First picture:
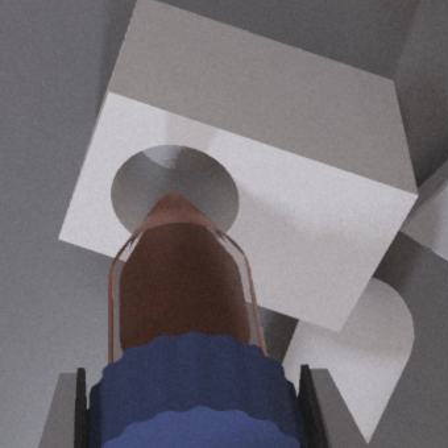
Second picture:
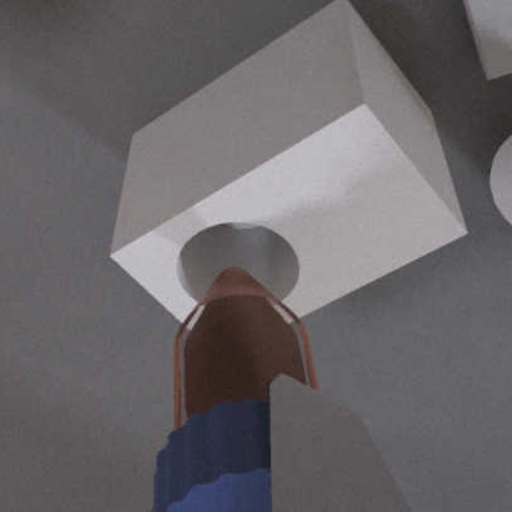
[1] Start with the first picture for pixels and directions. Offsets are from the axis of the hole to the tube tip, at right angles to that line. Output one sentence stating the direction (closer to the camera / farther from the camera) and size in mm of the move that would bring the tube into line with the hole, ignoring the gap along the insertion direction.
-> Move it 0.9 mm farther from the camera.

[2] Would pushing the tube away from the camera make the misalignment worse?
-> No

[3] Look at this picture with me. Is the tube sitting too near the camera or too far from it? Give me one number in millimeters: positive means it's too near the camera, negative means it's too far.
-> +0.9 mm

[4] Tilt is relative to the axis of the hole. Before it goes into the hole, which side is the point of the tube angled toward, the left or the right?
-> It's angled toward the left.

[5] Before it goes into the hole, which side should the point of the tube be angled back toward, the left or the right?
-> It should be angled back toward the right.

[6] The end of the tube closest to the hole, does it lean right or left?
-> It leans left.

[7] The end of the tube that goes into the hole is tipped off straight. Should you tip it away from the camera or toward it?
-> toward

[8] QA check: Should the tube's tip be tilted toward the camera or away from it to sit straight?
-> The tip should be tilted 1.7° toward the camera.

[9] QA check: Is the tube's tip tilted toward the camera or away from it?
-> The tip is tilted 1.7° away from the camera.
